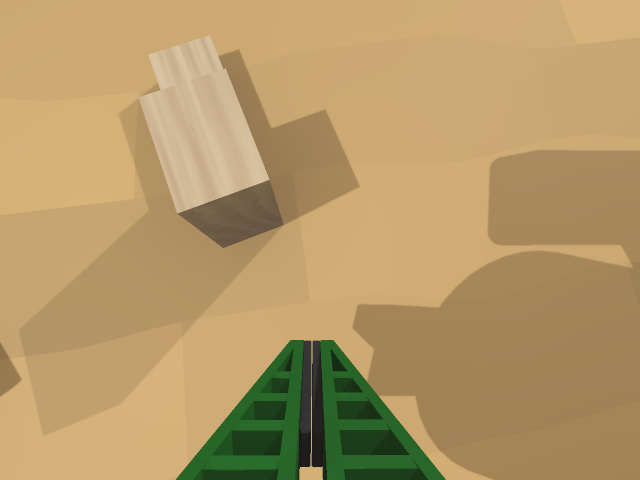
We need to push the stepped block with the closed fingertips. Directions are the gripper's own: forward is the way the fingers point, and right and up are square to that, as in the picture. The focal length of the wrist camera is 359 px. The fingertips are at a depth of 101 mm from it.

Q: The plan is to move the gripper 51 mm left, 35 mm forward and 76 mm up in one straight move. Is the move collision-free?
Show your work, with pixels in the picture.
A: Path of the gripper's tip: (311, 353) to (155, 86)
Height above the table: 36 mm to 36 mm
After 43 mm, a finger hits the stepped block at (217, 213).
Answer: No

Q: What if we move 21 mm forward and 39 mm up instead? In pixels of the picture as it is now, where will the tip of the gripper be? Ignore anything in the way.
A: (313, 206)

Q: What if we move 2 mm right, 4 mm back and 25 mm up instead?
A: (320, 271)

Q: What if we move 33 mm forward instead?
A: (312, 306)

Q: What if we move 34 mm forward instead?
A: (312, 305)
